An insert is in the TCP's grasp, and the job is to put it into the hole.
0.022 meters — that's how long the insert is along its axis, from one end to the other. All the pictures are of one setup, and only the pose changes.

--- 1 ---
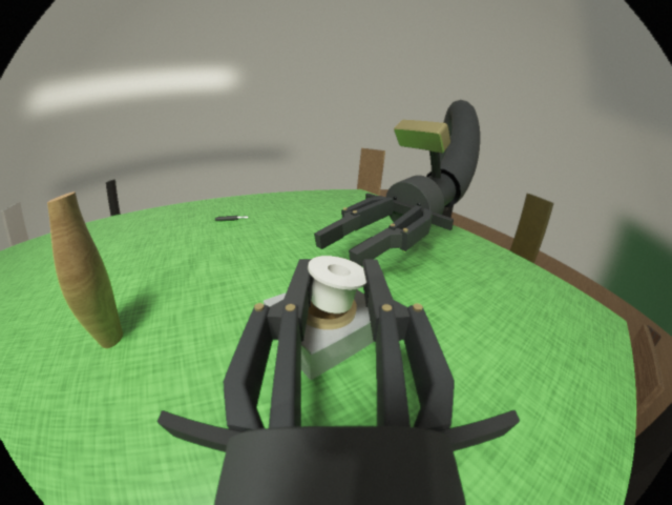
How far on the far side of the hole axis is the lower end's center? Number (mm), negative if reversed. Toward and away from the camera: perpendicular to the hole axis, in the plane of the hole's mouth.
-1.2

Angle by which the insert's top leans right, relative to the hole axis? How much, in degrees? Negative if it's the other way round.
8

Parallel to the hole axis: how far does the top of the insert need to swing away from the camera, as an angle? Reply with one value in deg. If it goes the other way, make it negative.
-3

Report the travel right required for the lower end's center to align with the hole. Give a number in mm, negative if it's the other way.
-2.8
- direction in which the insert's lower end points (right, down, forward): [-0.23, 0.89, 0.39]

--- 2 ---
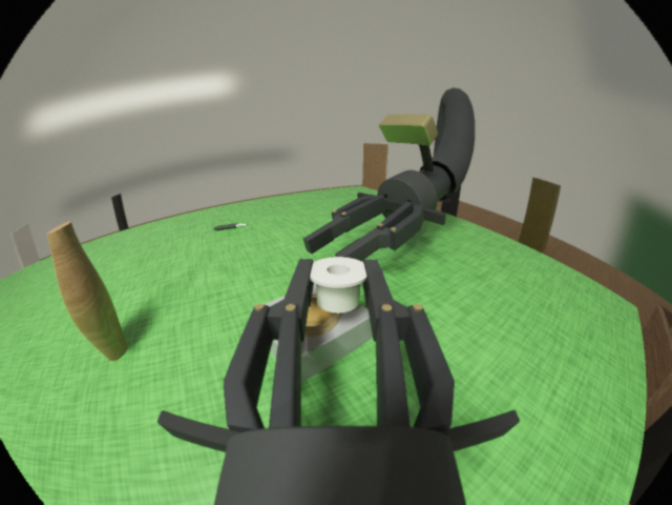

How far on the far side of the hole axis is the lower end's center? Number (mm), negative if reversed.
-1.6

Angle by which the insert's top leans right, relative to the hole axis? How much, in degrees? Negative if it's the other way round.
0

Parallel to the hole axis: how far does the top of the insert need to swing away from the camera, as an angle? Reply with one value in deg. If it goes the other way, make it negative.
-4

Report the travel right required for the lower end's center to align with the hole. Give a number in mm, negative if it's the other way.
-19.0
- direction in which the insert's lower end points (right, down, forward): [0.00, 0.92, 0.40]

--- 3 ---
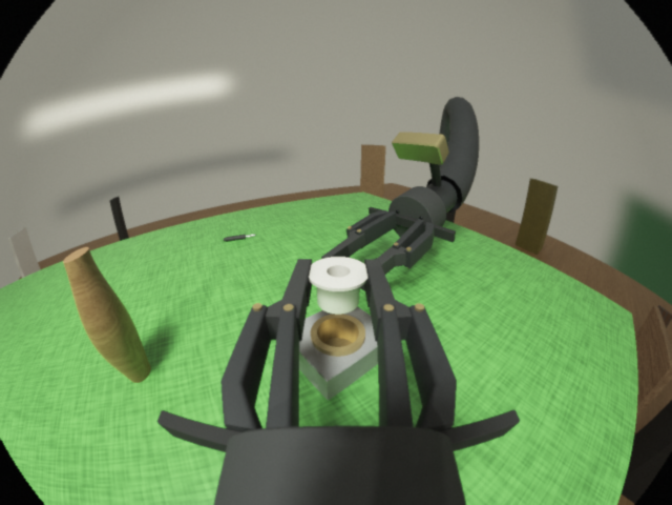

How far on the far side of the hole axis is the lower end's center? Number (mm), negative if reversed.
0.0

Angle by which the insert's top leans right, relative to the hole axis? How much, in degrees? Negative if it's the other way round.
0

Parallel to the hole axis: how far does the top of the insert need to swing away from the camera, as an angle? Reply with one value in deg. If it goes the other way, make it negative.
0

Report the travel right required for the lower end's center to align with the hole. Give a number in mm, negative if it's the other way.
0.0
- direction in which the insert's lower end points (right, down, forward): [-0.01, 0.89, 0.46]

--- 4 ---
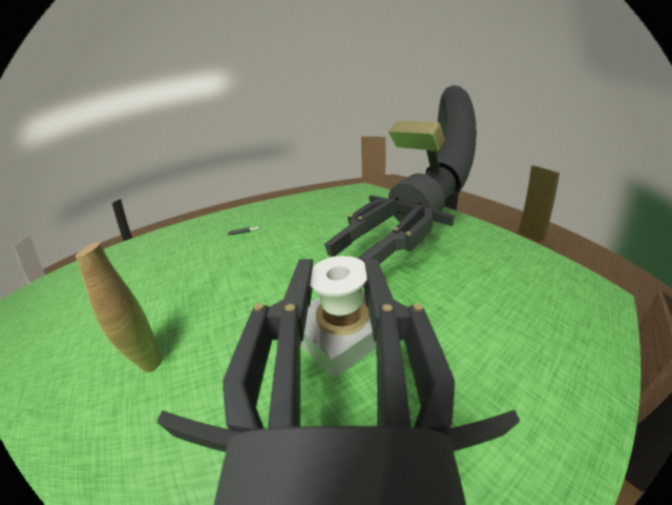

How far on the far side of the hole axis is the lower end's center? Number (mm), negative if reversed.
-12.1

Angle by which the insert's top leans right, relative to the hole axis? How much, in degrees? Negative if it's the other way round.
-5

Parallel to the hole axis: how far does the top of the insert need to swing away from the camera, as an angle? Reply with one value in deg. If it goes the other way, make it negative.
4

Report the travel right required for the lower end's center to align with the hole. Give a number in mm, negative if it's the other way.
-0.2
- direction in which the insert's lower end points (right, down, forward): [0.12, 0.83, 0.54]

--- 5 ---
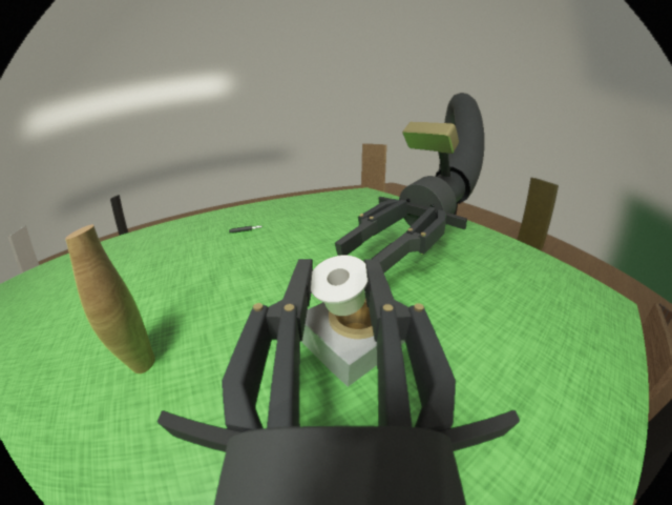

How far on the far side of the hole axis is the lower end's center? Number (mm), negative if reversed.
1.4

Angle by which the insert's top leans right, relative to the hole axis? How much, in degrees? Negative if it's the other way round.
-12

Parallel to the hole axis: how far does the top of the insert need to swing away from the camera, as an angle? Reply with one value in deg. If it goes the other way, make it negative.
16

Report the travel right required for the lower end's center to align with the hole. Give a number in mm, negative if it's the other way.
8.9
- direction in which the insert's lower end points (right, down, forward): [0.21, 0.72, 0.66]

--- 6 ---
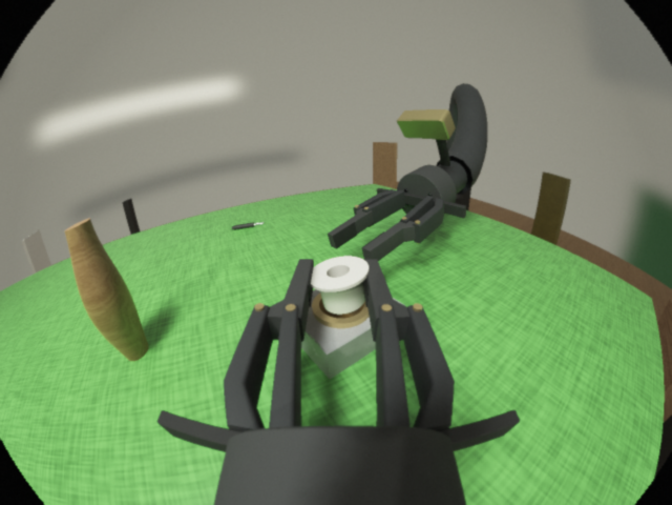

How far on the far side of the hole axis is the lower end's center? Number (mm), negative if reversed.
-2.3

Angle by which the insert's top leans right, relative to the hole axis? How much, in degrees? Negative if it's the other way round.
-9

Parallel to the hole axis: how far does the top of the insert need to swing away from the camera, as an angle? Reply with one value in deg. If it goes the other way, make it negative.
0

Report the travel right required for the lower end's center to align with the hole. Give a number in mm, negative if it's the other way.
-1.8
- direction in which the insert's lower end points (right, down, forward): [0.19, 0.87, 0.45]

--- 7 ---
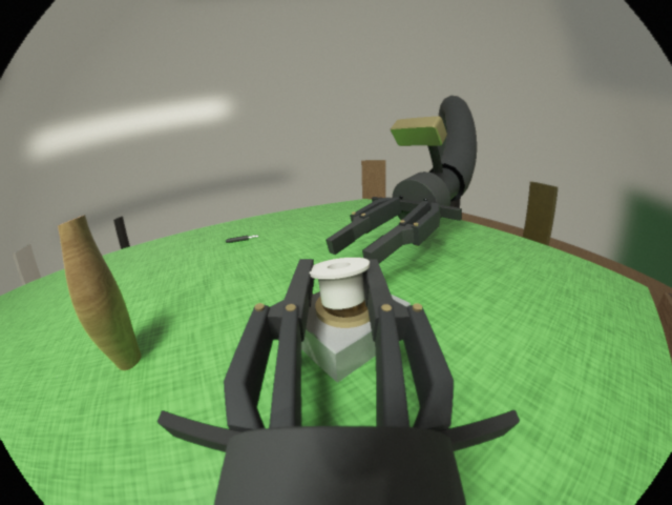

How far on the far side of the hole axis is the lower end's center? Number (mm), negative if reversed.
-2.0

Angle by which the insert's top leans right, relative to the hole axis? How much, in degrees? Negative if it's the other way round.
-6

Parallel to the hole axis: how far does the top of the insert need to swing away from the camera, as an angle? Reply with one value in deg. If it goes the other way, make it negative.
-10

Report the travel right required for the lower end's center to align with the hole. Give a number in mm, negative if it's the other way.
1.6
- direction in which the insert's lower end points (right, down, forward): [0.14, 0.96, 0.22]

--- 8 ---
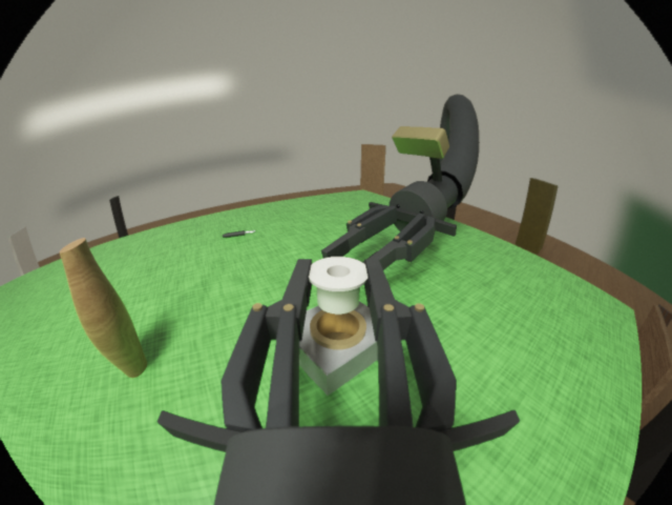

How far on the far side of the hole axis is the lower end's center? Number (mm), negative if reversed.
0.0

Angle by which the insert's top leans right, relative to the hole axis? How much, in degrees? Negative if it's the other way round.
0

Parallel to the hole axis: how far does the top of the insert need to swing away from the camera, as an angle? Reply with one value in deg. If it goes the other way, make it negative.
0

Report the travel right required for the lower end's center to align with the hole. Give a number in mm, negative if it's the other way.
0.0
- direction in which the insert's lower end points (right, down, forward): [-0.01, 0.89, 0.46]
